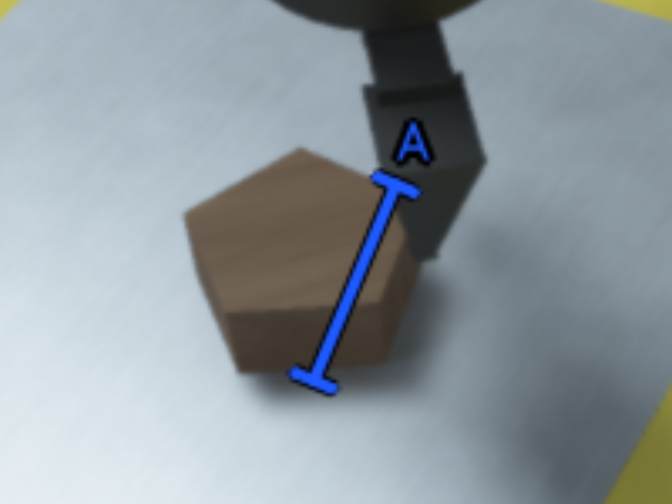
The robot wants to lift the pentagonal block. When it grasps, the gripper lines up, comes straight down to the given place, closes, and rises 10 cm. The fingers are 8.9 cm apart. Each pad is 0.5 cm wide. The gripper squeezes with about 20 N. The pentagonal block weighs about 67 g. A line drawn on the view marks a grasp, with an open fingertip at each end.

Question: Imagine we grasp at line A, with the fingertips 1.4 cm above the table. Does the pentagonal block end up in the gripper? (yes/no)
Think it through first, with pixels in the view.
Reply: Open fingertips: [313, 380] and [395, 184]
Way in: clear.
The fingers overlap it by 1.5 cm from their tips.
Width at the pads: 5.7 cm
Once gripped, the pads press on it about 20° from head-on.
Weight: about 67 g
Center of mass: [305, 264], 1.8 cm horizontally from the middle of where it's gripped
The pads can hold that.
Answer: yes
